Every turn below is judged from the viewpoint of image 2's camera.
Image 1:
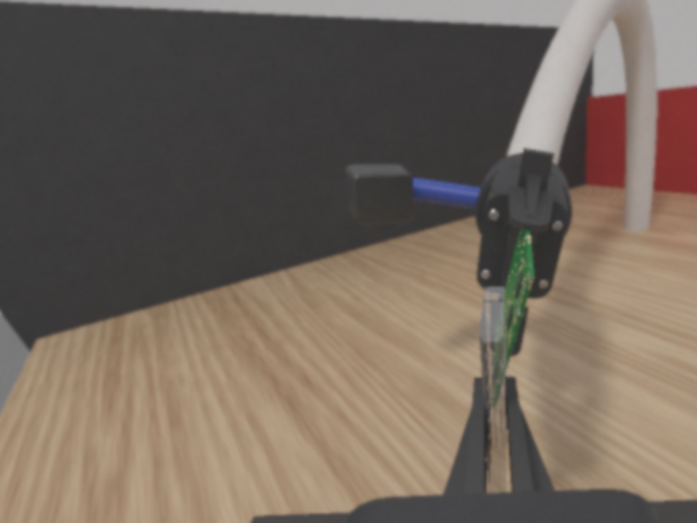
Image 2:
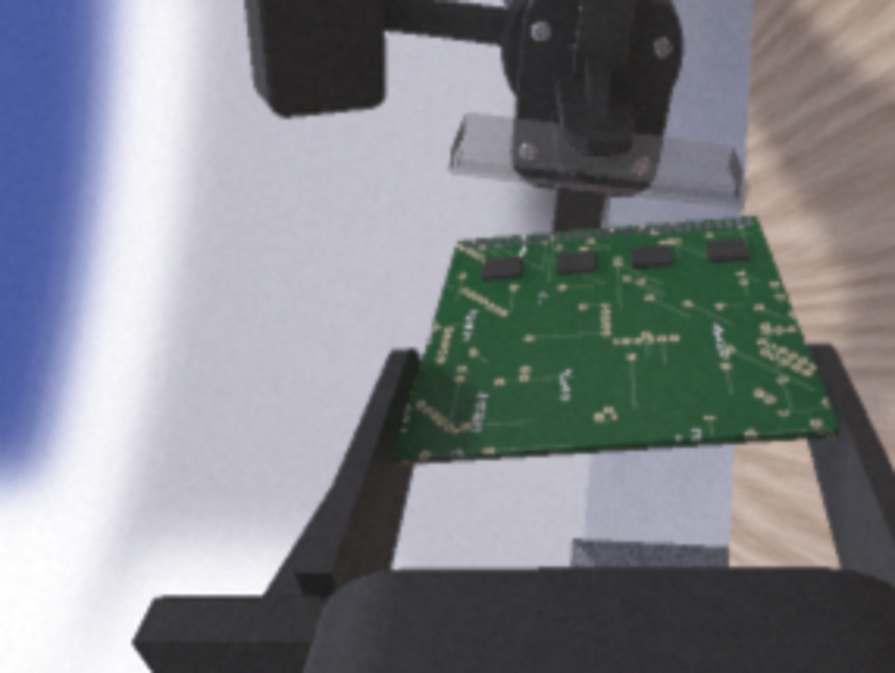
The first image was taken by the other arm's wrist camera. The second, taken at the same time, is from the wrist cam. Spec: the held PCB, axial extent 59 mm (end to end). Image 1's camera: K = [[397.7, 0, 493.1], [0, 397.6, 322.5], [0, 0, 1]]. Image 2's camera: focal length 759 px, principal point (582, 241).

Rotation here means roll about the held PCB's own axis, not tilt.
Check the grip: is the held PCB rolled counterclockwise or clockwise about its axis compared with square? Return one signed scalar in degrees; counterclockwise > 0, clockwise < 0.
+4

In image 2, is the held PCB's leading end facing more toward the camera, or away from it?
away
